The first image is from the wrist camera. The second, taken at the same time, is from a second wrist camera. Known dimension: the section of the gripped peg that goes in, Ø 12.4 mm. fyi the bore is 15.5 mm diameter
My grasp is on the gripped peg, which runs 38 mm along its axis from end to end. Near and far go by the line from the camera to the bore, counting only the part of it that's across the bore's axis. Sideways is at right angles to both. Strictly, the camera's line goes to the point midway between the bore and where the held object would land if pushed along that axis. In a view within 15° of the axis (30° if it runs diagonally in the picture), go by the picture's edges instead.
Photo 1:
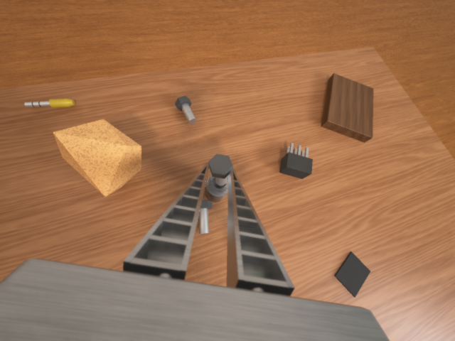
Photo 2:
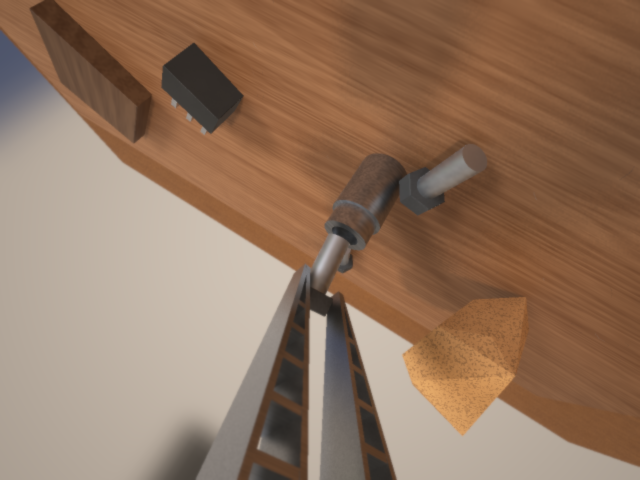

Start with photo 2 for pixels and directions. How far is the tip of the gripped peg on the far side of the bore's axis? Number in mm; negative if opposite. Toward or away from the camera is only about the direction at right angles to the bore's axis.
0.3
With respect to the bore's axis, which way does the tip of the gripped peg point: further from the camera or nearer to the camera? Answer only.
nearer
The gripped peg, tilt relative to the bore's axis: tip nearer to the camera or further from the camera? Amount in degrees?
9° nearer
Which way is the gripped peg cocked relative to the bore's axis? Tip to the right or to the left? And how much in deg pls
6° left
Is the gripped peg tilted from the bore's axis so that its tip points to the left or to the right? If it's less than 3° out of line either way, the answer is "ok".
left
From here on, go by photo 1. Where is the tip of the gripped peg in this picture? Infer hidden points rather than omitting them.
(221, 180)
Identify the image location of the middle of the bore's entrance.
(219, 181)
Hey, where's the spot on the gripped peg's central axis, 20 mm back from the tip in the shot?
(220, 172)
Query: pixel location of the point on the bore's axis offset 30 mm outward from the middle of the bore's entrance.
(223, 173)
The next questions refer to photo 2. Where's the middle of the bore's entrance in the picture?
(344, 236)
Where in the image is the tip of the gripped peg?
(338, 239)
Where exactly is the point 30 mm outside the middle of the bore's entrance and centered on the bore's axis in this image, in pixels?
(314, 283)
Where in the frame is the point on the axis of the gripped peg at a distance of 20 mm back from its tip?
(322, 273)
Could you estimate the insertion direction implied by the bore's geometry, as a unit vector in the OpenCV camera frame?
[0.52, -0.78, 0.36]
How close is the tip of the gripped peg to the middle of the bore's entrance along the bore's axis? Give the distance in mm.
3.2 mm
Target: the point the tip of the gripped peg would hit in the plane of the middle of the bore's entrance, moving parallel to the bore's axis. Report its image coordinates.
(341, 234)
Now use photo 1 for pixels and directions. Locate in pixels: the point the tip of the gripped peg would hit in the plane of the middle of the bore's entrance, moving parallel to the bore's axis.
(220, 181)
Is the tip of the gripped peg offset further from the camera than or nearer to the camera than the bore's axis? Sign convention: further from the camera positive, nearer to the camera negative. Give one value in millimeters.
1.1
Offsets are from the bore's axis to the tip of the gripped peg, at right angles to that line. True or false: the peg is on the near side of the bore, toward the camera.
False
